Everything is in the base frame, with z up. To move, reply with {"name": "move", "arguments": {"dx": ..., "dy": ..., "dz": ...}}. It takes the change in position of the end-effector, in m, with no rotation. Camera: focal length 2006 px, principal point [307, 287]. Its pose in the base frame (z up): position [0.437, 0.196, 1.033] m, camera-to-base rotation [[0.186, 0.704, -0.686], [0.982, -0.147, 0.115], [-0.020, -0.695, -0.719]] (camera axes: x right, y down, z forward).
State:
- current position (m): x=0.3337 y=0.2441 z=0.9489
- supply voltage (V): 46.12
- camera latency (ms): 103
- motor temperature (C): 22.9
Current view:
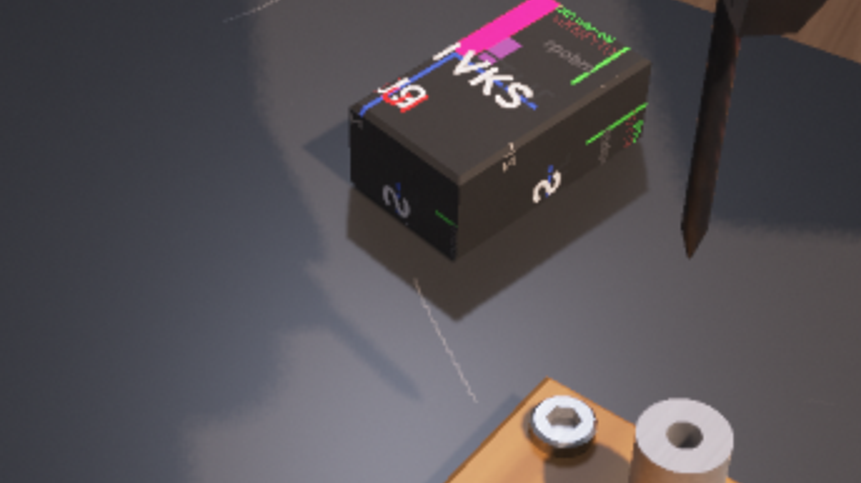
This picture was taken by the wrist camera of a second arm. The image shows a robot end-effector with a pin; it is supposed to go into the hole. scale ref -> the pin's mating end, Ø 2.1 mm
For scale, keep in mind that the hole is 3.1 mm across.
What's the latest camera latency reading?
103 ms
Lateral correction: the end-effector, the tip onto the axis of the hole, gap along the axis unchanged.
{"name": "move", "arguments": {"dx": 0.0013, "dy": 0.0016, "dz": 0.0000}}
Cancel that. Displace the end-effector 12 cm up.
{"name": "move", "arguments": {"dx": 0.0000, "dy": 0.0000, "dz": 0.1200}}
